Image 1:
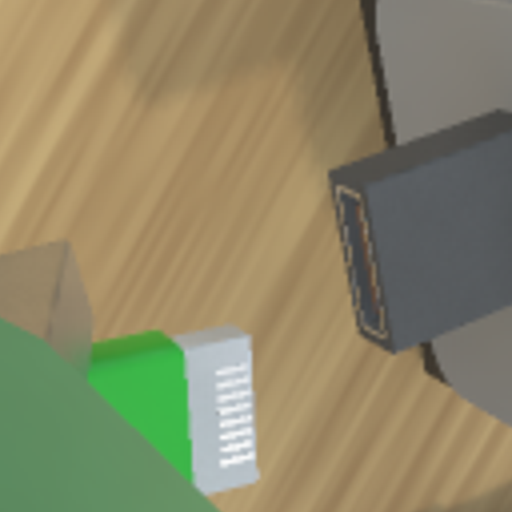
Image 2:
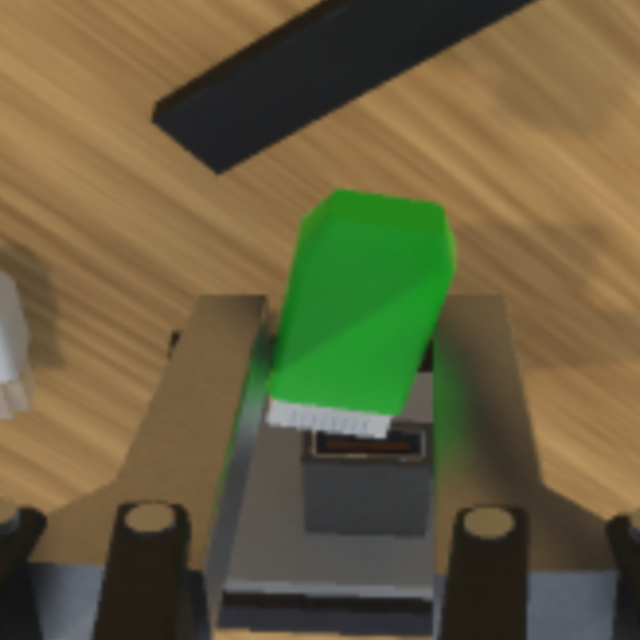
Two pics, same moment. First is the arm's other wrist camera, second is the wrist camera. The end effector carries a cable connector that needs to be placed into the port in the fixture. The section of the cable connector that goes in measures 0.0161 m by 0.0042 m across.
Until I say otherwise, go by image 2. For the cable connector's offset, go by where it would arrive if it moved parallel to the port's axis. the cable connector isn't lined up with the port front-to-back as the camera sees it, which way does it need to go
back, away from the camera
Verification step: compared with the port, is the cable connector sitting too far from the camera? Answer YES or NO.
NO
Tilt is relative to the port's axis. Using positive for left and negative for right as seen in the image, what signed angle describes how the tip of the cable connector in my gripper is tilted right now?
9°
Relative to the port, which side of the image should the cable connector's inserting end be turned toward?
Right
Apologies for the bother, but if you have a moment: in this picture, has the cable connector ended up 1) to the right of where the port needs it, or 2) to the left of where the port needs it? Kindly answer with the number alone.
2
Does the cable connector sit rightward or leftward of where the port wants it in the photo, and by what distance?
Leftward, 6 mm
